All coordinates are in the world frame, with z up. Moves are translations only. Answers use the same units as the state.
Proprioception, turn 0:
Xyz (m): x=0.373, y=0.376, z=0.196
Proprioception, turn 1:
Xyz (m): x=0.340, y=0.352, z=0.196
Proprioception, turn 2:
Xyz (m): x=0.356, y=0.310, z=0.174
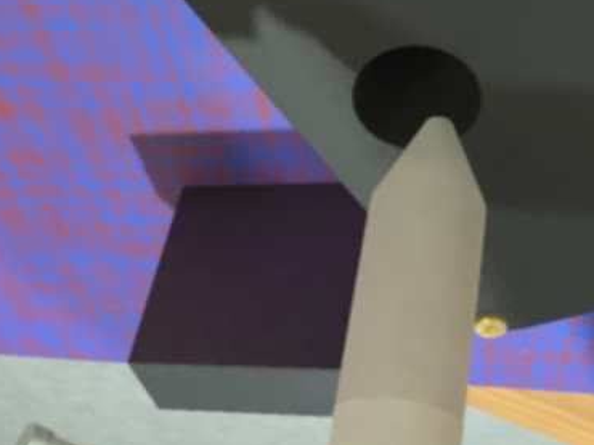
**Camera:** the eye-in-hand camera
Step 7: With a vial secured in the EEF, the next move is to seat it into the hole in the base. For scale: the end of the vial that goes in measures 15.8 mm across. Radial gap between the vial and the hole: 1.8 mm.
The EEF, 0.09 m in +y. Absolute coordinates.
x=0.356, y=0.400, z=0.174
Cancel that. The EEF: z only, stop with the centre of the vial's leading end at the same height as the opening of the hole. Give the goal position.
x=0.356, y=0.310, z=0.168
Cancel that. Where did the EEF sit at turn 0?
x=0.373, y=0.376, z=0.196
